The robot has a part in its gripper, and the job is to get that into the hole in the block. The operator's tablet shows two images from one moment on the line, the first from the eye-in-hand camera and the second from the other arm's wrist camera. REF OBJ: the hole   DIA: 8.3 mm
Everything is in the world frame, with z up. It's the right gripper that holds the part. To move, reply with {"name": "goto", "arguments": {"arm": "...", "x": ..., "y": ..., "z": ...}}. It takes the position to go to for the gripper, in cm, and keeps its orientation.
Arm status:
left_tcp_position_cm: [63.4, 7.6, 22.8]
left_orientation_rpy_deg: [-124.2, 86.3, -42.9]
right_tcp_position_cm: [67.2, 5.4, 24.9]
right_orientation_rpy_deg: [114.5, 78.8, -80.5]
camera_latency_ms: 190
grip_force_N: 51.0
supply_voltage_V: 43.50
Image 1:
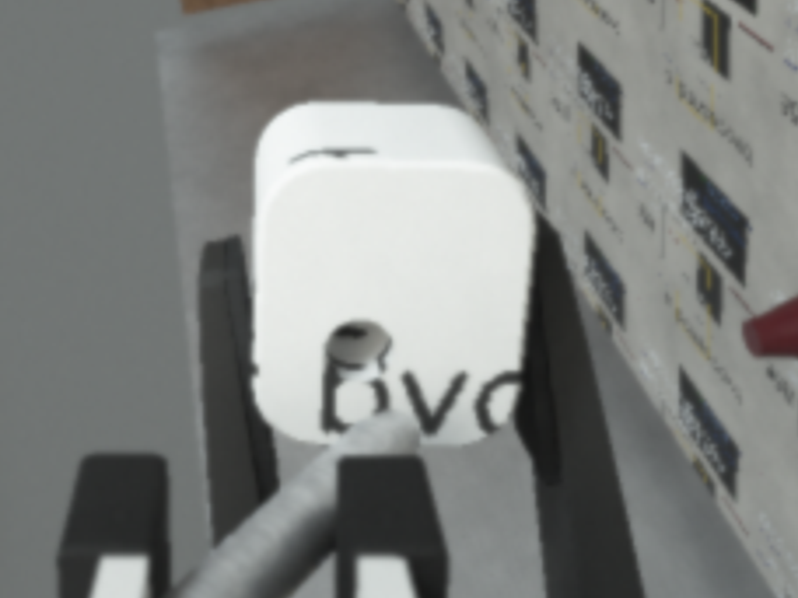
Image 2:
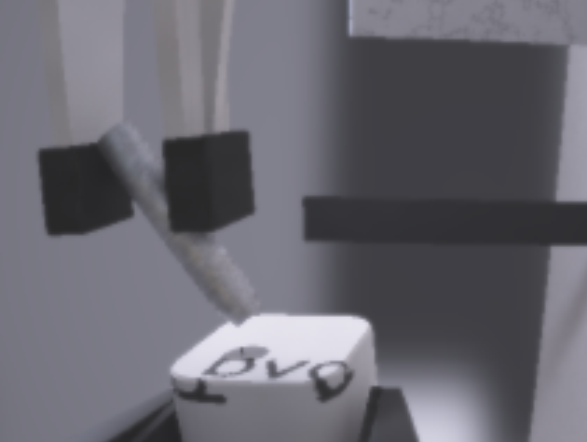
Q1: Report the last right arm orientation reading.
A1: [114.5, 78.8, -80.5]

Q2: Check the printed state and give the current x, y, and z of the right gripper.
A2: [67.2, 5.4, 24.9]
